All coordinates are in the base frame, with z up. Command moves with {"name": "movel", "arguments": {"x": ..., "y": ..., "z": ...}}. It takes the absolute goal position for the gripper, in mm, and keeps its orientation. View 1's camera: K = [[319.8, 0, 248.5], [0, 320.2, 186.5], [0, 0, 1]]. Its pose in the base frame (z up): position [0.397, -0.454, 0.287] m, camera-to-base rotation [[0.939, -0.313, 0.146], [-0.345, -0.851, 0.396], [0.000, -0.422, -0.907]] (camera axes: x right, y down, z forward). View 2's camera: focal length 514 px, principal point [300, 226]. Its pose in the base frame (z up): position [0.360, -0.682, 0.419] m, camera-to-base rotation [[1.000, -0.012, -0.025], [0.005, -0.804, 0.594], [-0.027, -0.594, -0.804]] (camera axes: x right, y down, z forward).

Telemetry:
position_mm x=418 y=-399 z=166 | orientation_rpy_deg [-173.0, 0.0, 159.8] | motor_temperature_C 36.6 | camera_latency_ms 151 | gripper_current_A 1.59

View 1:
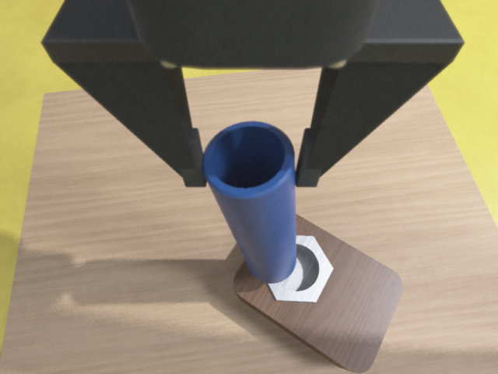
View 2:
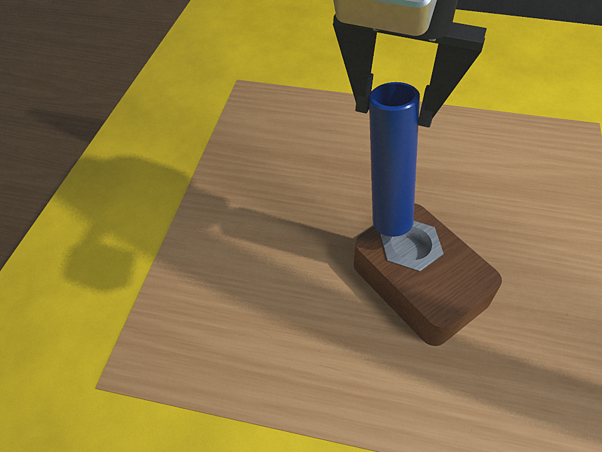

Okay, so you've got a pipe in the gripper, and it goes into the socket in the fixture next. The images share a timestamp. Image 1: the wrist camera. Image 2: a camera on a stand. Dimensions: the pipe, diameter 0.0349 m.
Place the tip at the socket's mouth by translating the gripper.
{"name": "movel", "arguments": {"x": 436, "y": -407, "z": 145}}
